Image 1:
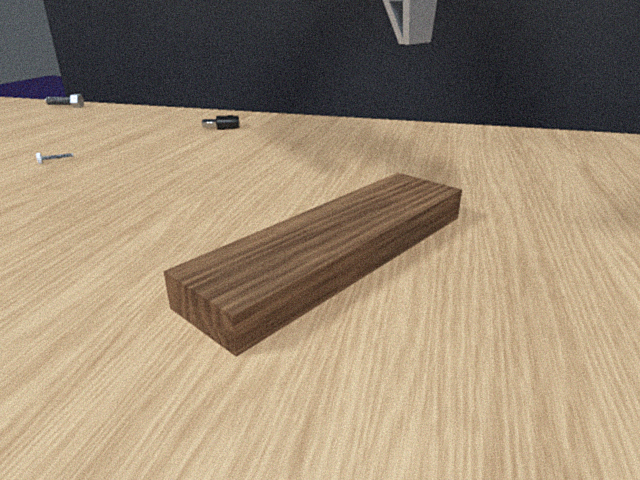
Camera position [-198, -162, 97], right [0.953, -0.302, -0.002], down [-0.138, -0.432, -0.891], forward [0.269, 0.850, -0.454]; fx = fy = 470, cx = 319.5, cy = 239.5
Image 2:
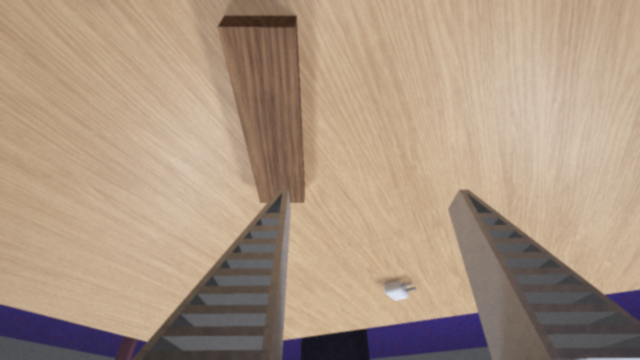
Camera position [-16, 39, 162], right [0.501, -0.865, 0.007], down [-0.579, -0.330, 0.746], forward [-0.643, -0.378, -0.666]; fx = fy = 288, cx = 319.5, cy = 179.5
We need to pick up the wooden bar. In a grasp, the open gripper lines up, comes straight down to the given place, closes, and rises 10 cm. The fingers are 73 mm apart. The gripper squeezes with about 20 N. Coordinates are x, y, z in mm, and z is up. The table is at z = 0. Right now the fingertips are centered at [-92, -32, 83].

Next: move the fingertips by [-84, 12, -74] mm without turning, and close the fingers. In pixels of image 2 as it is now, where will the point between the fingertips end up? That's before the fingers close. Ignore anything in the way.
[282, 177]

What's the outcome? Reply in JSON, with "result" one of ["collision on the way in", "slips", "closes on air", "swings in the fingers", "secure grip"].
{"result": "secure grip"}
